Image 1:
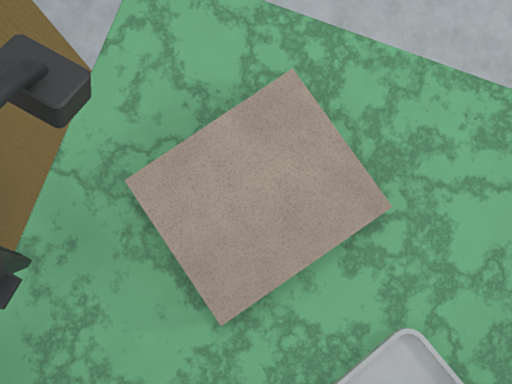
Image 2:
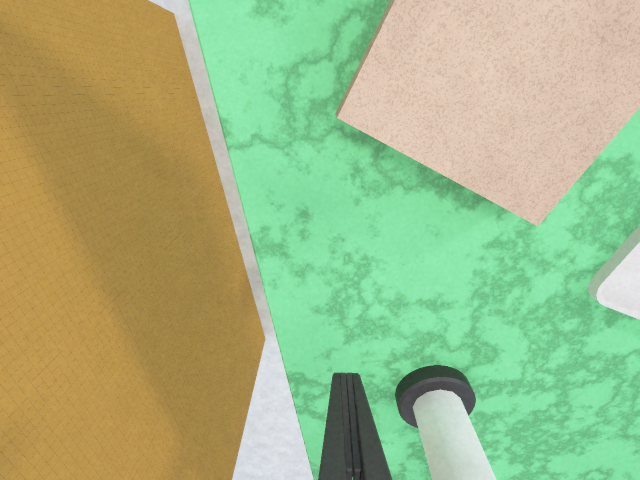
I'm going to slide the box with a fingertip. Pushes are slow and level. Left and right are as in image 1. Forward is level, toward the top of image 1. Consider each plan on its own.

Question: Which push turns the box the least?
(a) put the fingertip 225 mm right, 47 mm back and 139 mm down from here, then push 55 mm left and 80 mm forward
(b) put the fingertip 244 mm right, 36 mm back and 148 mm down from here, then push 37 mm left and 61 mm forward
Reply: (b)

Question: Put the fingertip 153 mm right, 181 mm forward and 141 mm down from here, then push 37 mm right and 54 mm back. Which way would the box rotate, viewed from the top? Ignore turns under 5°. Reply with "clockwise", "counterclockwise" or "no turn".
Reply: clockwise

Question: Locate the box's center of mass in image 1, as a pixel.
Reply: (257, 196)

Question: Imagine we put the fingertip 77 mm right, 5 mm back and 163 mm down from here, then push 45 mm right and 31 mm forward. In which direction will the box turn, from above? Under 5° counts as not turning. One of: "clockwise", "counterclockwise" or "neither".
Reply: neither

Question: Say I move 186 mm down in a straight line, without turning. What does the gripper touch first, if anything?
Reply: The table

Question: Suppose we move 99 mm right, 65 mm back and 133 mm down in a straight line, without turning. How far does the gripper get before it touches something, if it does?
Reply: All the way

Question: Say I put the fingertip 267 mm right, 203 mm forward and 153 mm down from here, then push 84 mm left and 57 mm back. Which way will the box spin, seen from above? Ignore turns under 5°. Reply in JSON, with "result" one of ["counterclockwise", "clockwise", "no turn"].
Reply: {"result": "counterclockwise"}

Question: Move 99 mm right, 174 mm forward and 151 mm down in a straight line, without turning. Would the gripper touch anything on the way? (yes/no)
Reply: no

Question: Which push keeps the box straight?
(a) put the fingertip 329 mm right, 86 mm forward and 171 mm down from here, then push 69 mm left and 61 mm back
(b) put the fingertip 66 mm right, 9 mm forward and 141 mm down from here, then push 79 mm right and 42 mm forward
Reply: (b)

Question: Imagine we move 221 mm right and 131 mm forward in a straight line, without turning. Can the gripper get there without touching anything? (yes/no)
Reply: yes

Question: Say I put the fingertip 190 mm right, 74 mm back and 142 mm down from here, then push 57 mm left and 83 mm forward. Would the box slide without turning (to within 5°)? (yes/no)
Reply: no

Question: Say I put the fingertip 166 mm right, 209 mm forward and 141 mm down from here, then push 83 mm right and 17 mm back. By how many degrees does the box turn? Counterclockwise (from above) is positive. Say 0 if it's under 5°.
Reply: -11

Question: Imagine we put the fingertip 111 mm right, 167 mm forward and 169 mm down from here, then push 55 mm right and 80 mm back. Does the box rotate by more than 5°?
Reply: No.

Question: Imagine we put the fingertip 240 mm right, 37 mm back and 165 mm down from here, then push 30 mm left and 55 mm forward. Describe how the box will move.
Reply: It slides along with almost no turn.
